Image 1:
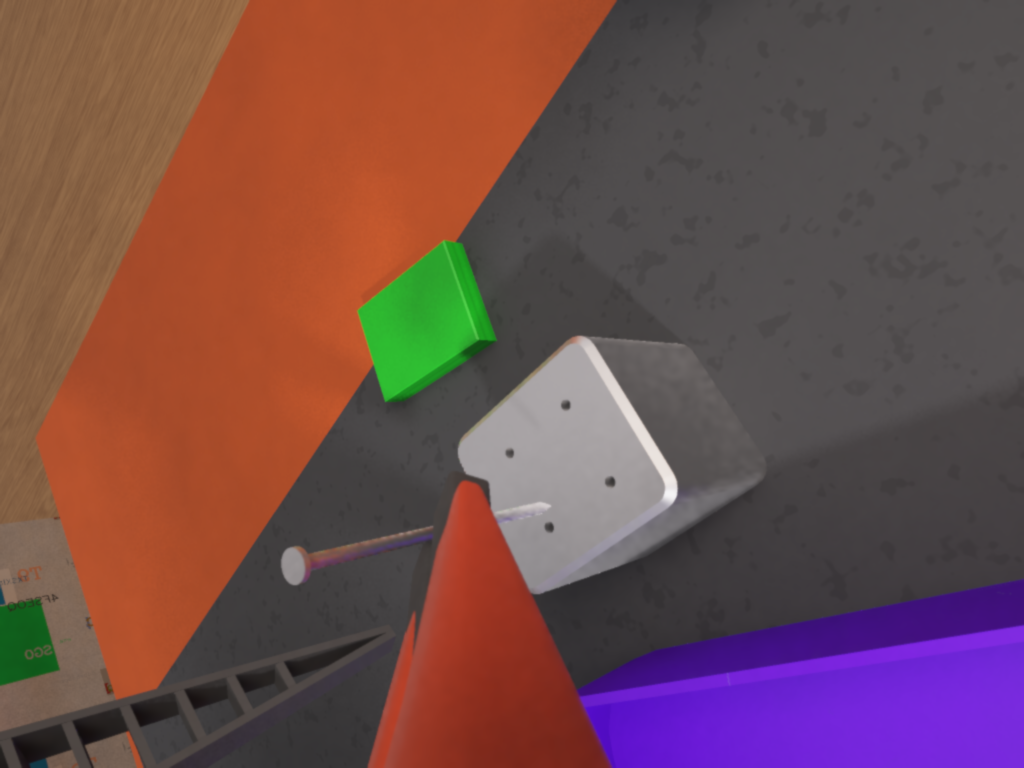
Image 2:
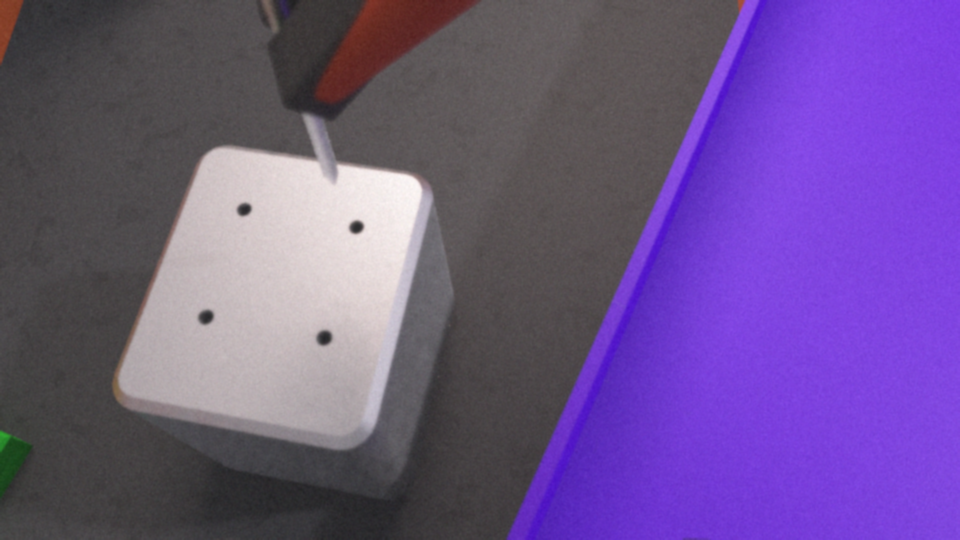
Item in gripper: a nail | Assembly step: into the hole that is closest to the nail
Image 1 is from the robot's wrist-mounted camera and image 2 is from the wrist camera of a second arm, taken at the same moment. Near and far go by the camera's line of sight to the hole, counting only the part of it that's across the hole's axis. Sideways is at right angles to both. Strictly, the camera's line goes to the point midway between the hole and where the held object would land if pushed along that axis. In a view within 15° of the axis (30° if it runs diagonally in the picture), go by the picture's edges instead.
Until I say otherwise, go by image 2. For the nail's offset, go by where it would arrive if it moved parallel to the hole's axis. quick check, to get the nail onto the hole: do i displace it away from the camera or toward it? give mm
away from the camera, 3 mm
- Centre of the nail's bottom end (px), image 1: (550, 505)
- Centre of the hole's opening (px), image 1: (610, 482)
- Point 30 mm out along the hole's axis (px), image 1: (526, 497)
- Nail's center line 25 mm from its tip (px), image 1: (471, 524)
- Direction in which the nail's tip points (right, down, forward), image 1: [0.60, -0.01, 0.80]
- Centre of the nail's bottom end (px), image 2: (334, 185)
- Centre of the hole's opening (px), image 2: (356, 227)
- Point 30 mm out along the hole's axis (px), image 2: (316, 129)
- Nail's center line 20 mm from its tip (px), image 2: (307, 102)
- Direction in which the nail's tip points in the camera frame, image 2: [0.02, 0.44, 0.90]
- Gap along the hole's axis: 20 mm
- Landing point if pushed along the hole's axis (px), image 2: (359, 244)
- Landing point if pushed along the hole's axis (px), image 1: (603, 494)
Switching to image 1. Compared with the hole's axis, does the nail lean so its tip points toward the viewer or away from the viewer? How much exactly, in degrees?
3° away
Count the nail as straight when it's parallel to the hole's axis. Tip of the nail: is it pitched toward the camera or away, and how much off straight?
Away, 3°
